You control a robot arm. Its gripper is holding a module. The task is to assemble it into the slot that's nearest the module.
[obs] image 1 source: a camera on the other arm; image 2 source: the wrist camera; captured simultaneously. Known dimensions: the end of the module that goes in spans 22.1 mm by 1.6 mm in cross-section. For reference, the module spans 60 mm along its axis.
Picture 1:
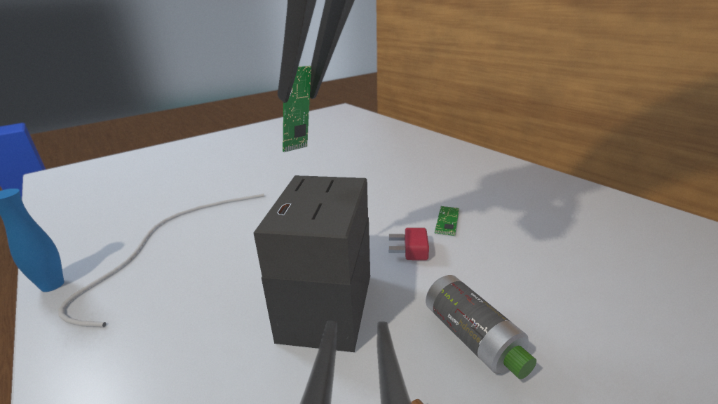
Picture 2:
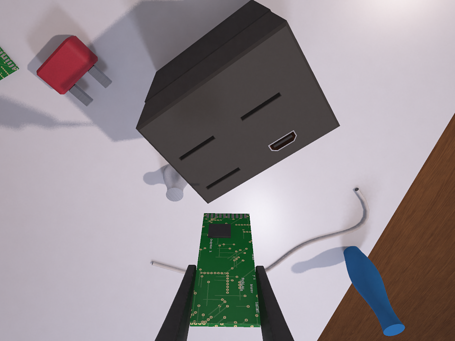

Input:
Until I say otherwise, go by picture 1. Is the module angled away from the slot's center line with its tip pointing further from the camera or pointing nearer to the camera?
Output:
further
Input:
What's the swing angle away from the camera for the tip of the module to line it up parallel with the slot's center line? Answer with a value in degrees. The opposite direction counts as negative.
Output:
-2
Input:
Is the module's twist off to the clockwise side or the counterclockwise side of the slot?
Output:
clockwise
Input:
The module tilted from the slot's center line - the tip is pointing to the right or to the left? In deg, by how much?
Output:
left, 8°
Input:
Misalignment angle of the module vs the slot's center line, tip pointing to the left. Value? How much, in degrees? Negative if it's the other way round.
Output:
+8
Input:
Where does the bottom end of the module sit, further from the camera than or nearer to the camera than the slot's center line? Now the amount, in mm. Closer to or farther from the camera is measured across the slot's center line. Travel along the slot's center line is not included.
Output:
further, 0.8 mm
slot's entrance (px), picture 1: [300, 184]
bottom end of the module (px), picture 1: [295, 149]
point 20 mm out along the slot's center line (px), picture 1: [297, 161]
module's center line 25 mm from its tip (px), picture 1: [296, 117]
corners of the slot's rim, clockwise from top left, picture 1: [302, 178], [305, 178], [296, 191], [294, 190]
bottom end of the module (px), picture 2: [226, 214]
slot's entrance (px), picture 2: [222, 178]
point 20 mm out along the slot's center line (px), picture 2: [225, 201]
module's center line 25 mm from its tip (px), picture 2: [226, 249]
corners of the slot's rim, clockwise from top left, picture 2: [205, 187], [238, 167], [240, 169], [207, 189]
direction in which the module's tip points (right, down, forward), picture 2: [0.01, -0.45, 0.89]
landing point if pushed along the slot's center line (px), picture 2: [222, 180]
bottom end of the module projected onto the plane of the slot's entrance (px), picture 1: [299, 184]
